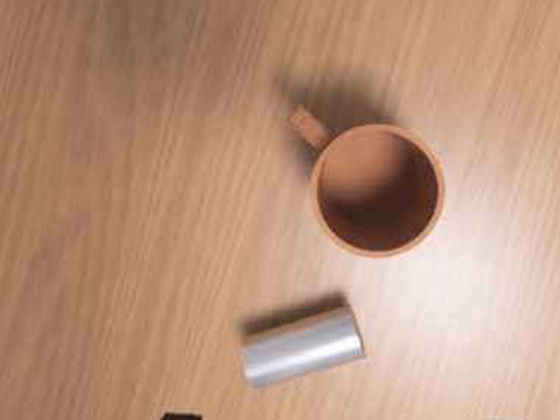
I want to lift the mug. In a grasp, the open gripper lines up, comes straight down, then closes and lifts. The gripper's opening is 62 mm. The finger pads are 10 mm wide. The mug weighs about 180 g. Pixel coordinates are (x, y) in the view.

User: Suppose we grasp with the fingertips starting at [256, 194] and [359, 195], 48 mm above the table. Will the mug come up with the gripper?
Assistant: Yes
